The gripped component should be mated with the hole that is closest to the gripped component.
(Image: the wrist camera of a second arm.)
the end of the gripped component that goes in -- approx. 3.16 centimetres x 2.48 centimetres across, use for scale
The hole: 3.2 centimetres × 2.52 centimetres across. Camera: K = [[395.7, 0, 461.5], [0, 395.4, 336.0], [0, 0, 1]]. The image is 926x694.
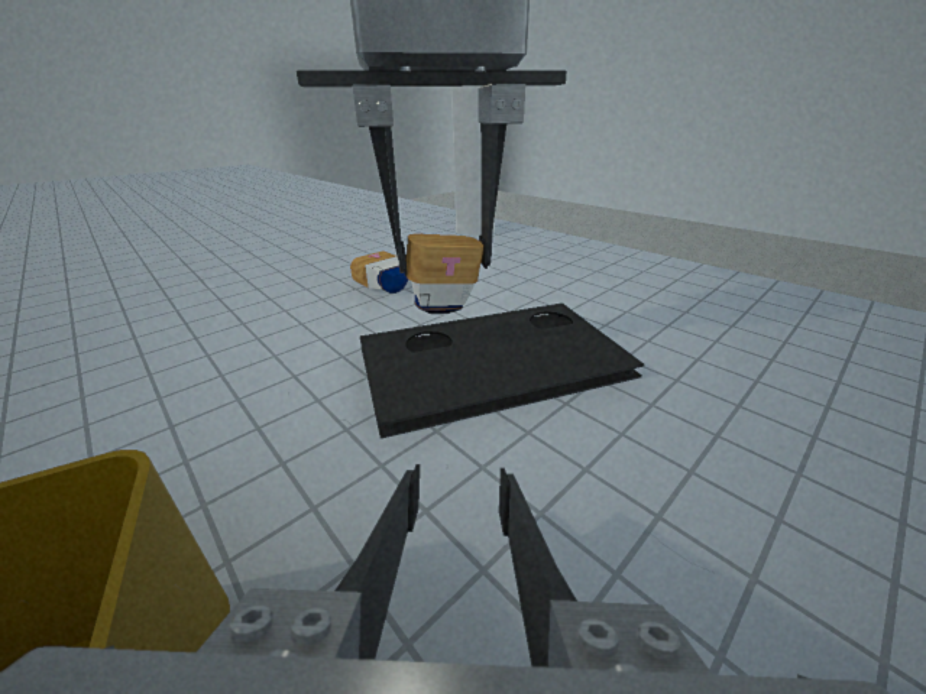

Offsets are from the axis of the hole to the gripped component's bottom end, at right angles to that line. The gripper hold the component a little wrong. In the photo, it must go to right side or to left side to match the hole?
Left side

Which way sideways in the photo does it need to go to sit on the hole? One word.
left

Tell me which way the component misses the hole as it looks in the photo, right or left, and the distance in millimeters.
Right, 7.1 millimeters

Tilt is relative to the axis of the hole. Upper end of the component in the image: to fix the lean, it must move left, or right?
left
